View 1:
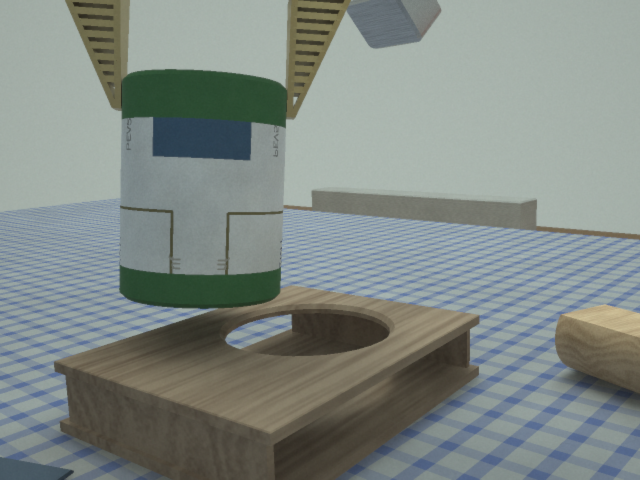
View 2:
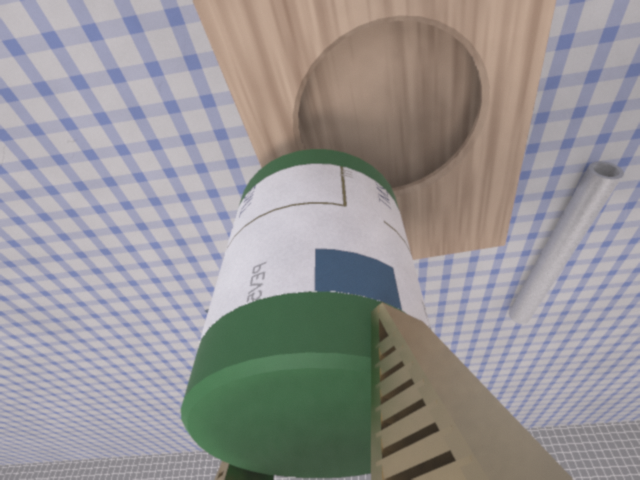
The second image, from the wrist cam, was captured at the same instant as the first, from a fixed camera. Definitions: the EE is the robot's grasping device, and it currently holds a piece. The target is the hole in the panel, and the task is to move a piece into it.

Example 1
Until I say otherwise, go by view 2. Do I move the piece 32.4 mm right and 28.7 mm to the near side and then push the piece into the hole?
Not yet. Tilt the piece's back end 6° to the far side, pivoting on its leading end. Then make that move, and push it straight in.
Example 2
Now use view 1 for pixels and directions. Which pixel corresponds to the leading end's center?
x=201, y=294
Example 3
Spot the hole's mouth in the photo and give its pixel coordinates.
x=307, y=326
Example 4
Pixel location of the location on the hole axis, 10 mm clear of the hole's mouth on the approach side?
x=306, y=303
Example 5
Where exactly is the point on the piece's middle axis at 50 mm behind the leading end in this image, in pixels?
x=204, y=173
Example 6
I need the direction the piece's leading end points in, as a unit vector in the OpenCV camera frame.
[-0.04, 1.00, 0.09]
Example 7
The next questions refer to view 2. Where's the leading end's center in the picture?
x=318, y=218
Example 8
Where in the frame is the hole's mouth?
x=389, y=124
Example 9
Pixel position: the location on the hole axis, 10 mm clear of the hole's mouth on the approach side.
x=393, y=138
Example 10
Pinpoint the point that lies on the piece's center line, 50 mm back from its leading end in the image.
x=317, y=314
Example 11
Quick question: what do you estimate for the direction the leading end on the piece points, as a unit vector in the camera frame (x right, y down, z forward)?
[0.00, -0.66, 0.75]
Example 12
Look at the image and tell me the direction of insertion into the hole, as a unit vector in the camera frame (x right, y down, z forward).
[-0.02, -0.73, 0.68]
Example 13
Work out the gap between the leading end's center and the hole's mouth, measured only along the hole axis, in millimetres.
15.2 mm
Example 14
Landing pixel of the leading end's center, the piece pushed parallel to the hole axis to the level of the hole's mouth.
x=317, y=195
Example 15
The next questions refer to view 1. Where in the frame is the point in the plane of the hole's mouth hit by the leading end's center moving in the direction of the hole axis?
x=203, y=330
